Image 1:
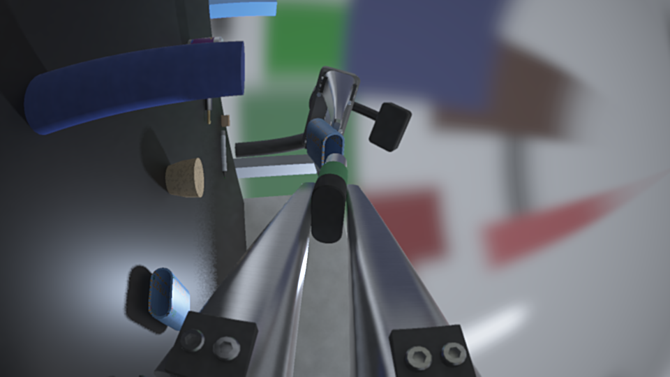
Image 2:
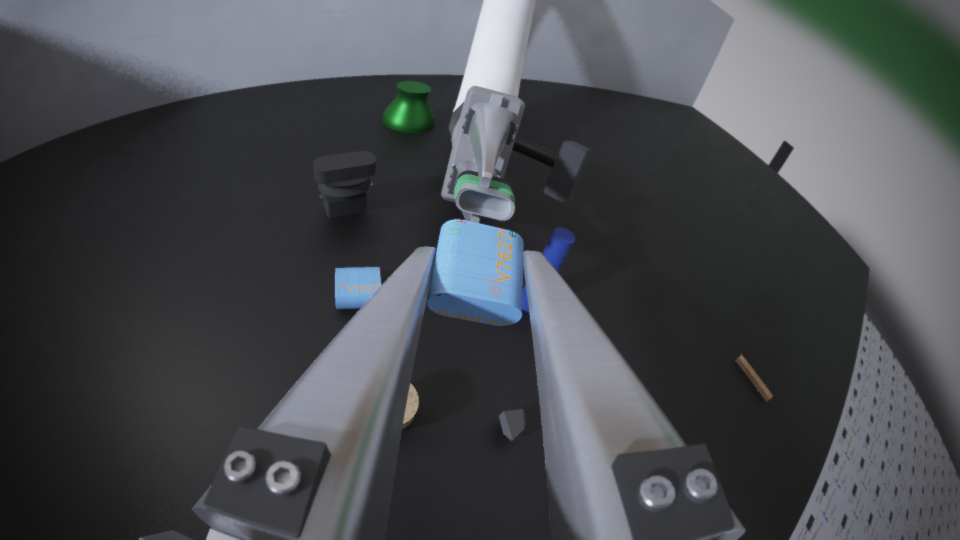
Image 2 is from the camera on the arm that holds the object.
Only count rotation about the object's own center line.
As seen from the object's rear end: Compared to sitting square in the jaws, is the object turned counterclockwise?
no

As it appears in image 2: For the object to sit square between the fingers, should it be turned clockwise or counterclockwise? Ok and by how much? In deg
12.6 degrees counterclockwise

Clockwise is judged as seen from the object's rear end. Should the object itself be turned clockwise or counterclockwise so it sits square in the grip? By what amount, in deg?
12.6 degrees counterclockwise
